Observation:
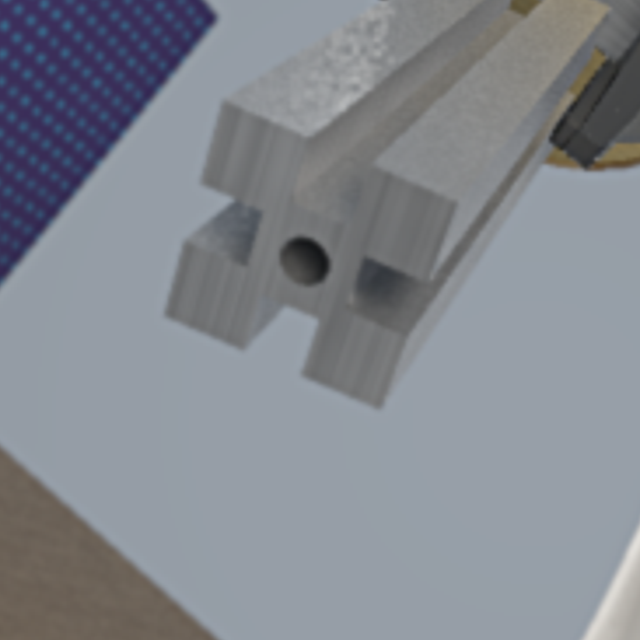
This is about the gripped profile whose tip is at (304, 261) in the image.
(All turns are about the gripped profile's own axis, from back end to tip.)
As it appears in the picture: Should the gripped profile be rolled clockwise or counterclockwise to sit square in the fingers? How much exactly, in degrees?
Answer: 17° clockwise
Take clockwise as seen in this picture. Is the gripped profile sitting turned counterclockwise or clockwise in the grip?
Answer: counterclockwise
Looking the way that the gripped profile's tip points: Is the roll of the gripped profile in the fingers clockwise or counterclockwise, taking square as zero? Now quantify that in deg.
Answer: 17° clockwise
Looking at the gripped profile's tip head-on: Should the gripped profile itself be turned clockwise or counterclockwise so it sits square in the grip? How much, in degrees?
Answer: 17° clockwise
